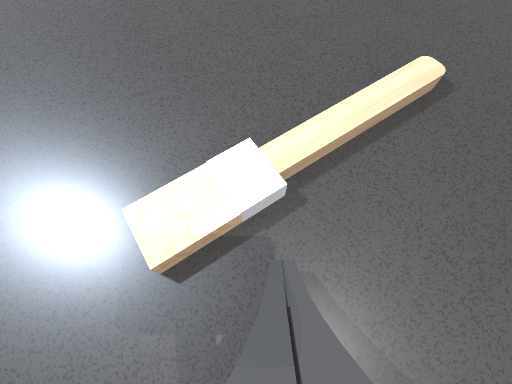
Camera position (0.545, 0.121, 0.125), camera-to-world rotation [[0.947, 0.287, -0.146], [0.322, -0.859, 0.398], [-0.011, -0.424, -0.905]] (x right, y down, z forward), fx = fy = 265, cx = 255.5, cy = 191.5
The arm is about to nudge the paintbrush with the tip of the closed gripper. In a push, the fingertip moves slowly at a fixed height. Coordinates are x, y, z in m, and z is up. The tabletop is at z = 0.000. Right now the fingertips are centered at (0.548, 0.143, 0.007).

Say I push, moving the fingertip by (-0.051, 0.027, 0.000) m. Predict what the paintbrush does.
It slides, and turns clockwise by about 15° (seen from above).
